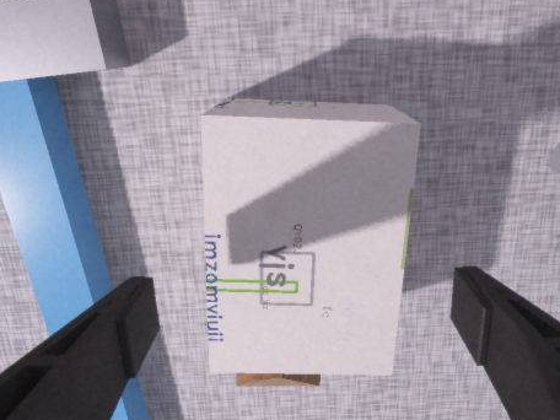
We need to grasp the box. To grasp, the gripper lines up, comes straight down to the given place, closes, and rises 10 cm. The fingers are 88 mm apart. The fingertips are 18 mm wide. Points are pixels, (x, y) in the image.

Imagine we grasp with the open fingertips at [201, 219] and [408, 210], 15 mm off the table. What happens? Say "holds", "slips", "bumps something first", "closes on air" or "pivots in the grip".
holds
